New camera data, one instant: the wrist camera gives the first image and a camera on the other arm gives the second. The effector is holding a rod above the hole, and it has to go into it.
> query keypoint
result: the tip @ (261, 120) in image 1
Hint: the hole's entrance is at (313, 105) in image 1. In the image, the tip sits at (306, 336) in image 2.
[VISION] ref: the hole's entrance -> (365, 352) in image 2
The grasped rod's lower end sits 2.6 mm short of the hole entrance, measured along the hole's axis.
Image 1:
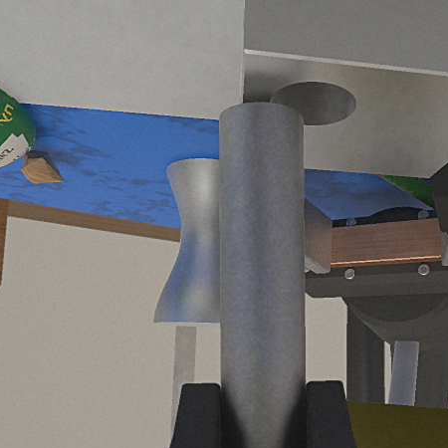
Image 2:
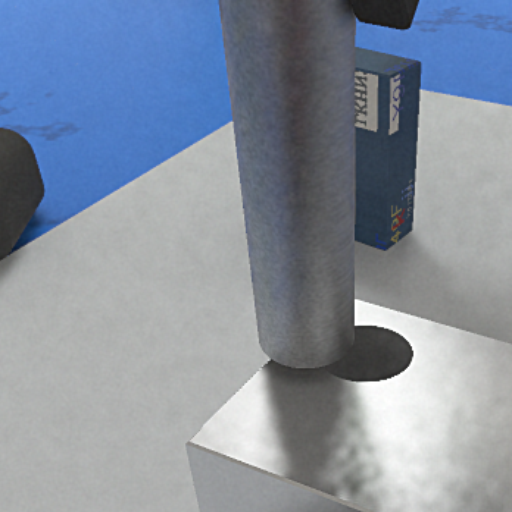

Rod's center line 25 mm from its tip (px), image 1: (262, 234)
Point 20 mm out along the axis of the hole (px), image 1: (311, 196)
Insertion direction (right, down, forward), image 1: [0.02, -0.99, 0.10]
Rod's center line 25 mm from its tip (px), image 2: (300, 220)
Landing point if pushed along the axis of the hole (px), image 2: (307, 347)
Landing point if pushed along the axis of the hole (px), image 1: (261, 109)

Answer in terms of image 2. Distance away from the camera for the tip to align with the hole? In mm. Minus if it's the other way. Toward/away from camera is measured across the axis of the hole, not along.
-2.0

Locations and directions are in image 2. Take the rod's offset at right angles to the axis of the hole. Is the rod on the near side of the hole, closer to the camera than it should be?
No

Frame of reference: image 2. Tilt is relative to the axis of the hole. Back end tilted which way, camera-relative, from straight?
Toward the camera.

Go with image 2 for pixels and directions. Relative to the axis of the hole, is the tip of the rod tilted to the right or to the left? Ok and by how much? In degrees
0 deg

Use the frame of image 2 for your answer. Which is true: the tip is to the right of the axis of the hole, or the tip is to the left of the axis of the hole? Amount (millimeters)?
Left, 11.2 mm

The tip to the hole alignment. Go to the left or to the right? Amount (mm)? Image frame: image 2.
Right, 11.2 mm
